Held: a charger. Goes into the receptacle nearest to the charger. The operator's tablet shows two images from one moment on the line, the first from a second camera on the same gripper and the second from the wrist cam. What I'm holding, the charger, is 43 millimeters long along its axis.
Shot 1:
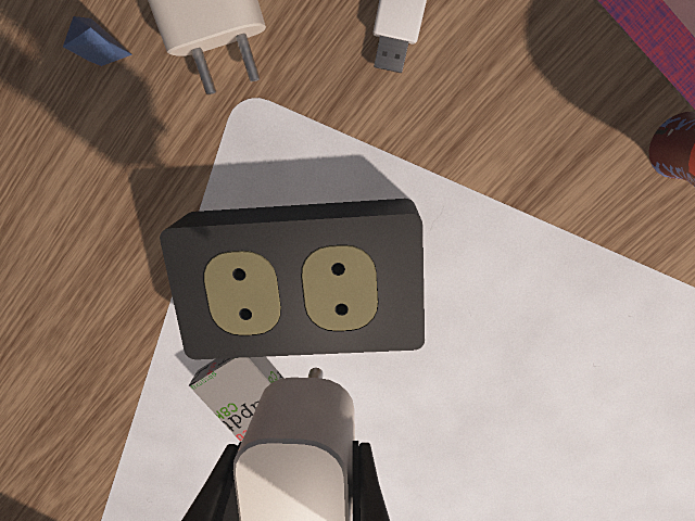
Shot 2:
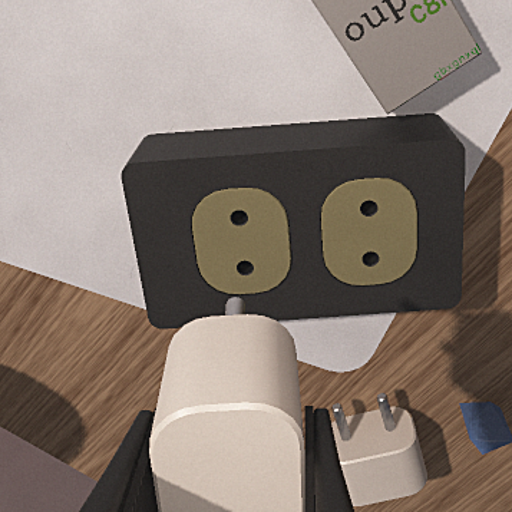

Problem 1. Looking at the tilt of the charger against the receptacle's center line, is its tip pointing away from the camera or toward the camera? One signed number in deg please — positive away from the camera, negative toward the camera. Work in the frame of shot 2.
-0.7
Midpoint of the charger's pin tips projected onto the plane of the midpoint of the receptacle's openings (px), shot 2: (252, 217)
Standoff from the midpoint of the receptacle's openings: 0.065 m
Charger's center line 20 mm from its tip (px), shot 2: (235, 399)
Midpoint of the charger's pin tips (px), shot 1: (317, 399)
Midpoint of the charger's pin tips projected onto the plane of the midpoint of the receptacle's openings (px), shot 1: (331, 309)
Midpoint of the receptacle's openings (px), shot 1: (339, 289)
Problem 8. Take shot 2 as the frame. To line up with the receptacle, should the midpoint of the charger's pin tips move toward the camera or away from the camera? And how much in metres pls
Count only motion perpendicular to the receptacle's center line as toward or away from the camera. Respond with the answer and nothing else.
0.010 m away
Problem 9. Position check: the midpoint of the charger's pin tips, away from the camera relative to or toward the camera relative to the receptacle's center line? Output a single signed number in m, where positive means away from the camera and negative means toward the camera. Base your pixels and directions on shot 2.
-0.010
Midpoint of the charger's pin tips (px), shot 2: (238, 338)
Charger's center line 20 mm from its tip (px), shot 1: (307, 442)
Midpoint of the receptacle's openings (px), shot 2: (242, 243)
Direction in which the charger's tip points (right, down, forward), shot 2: [-0.06, -0.39, 0.92]
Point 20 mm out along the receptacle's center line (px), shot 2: (238, 274)
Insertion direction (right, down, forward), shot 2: [-0.02, -0.37, 0.93]
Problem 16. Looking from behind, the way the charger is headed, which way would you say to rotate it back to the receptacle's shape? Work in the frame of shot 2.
Counterclockwise.
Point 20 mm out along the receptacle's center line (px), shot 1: (337, 309)
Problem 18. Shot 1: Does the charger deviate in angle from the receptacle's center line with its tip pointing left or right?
Right
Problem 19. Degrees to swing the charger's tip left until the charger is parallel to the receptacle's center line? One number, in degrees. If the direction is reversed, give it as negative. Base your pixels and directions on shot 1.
2.4
